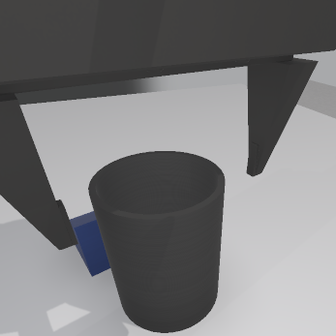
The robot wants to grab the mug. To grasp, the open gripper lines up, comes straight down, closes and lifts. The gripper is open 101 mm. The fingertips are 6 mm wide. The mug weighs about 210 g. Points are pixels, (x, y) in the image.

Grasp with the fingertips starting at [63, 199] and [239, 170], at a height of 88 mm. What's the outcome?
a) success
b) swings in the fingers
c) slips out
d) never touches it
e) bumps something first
a
